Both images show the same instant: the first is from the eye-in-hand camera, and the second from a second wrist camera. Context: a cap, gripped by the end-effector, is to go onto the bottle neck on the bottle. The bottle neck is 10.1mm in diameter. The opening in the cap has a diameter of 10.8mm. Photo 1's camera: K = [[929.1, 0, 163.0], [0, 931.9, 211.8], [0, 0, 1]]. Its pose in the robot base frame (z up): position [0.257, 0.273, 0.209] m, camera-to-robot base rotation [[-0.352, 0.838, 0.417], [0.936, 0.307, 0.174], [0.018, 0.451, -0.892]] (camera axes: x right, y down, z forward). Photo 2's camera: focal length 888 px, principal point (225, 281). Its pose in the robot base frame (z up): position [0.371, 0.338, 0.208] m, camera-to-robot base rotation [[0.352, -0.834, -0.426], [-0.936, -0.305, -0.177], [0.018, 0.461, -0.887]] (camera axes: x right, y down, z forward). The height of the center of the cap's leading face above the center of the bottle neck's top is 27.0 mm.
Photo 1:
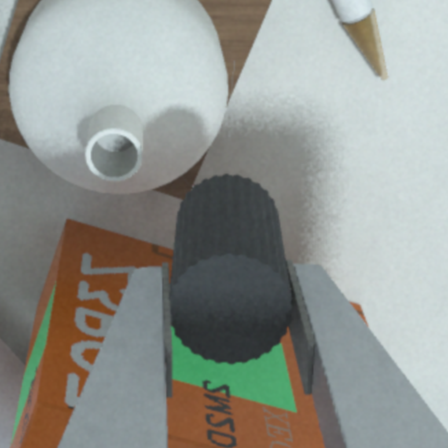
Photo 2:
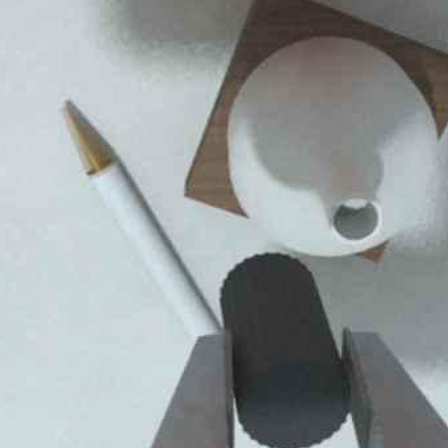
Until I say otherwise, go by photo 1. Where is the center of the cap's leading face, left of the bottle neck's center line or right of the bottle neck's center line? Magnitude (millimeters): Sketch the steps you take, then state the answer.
Leading end at (227, 221), bottle neck at (114, 155)
Gap along the axis ≈ 27.0 mm
Pushed straight on, it lands at (215, 150)
Its miss has a component of 101.4 px right
Scale that way ≈ 5.7 px/mm
Offset = 101.4 / 5.7 = 17.8 mm
Answer: Right, 17.8 mm

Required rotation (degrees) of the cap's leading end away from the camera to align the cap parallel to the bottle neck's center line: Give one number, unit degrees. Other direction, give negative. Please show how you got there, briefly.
If it were straight, the cap would be seen about 28° from end-on
It's seen about 23° from end-on
Its rear end leans 28 - 23 = 5° toward the camera, so its leading end points away from the camera
Answer: -5
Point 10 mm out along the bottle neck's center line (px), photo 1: (112, 179)
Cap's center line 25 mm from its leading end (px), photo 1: (229, 301)
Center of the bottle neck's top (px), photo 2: (356, 219)
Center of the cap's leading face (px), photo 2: (267, 294)
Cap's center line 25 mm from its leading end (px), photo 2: (292, 395)
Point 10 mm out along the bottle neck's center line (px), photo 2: (364, 242)
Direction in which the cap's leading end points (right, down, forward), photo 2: [-0.09, -0.52, 0.85]
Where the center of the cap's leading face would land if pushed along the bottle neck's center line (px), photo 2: (259, 224)
